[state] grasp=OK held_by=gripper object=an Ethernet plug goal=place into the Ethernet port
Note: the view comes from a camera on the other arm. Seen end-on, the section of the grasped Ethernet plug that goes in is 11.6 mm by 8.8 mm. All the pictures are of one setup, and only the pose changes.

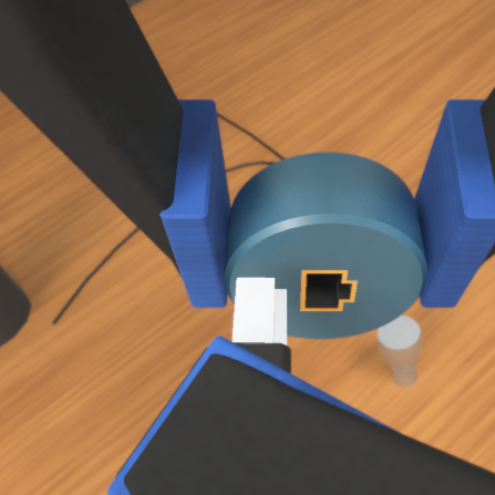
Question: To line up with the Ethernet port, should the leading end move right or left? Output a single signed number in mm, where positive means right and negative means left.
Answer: 12.8
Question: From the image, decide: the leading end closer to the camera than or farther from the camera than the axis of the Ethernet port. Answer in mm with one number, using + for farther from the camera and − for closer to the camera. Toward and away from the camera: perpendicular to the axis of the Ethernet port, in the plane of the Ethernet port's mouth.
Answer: -8.8
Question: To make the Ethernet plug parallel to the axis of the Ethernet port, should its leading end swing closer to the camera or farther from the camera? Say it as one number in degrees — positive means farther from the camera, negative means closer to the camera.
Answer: -0.4
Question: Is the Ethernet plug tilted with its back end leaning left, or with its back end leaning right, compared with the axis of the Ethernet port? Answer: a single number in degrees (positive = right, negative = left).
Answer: -0.1
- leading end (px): [256, 296]
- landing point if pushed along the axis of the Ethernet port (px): [258, 264]

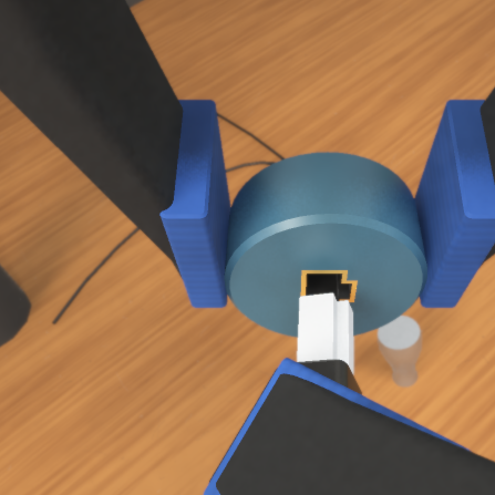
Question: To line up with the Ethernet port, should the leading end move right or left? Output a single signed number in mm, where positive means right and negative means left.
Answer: 0.0
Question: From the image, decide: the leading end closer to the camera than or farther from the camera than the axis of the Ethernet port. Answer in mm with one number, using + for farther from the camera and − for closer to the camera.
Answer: 0.0
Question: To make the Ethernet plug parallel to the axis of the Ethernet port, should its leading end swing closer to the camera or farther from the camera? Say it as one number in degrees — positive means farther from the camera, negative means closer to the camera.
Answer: 5.2
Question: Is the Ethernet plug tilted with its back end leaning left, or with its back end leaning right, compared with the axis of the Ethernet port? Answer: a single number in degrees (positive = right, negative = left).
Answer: -3.1
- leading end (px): [323, 308]
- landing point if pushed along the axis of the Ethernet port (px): [322, 291]

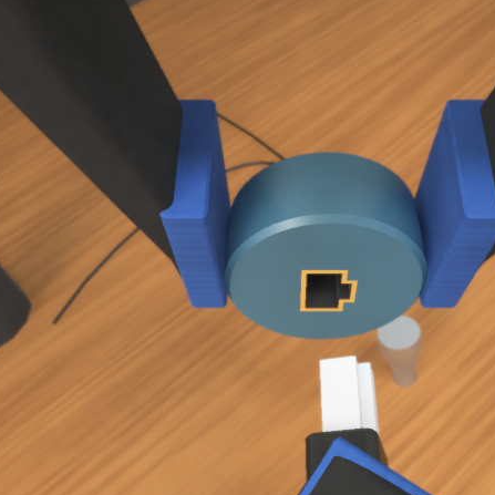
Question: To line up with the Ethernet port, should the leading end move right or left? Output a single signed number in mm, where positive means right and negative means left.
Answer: -3.1
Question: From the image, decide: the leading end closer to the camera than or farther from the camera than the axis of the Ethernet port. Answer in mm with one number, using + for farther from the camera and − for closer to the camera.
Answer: 4.8
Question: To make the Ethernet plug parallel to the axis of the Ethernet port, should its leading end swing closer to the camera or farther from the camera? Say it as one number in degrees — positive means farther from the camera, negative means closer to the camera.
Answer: 2.0
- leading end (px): [343, 370]
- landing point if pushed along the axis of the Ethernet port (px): [338, 304]
